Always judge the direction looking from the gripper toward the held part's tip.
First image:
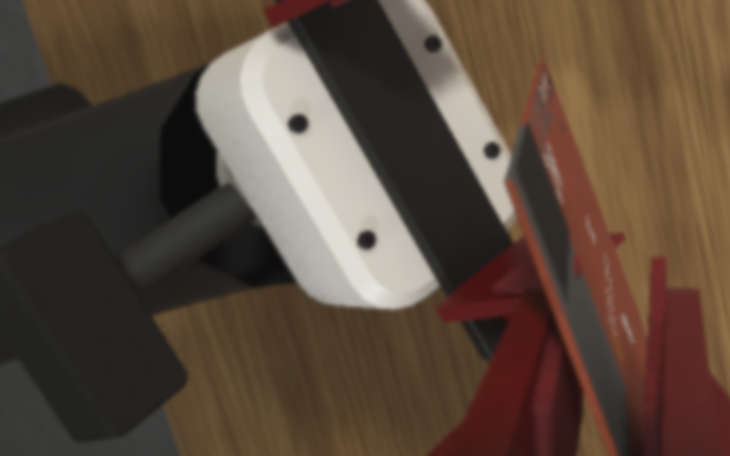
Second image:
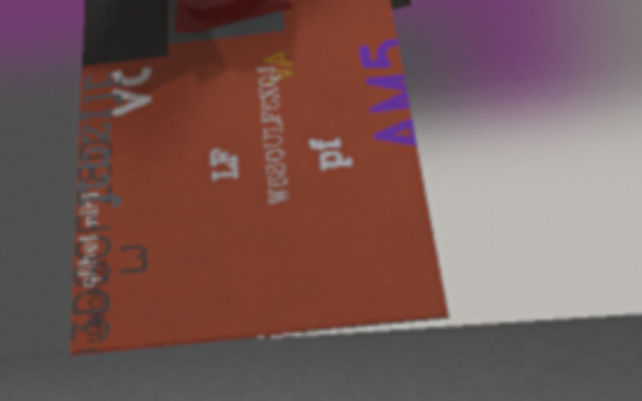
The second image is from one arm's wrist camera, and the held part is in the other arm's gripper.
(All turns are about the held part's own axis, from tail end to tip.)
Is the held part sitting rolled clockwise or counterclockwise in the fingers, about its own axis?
counterclockwise
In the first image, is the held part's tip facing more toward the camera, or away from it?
away
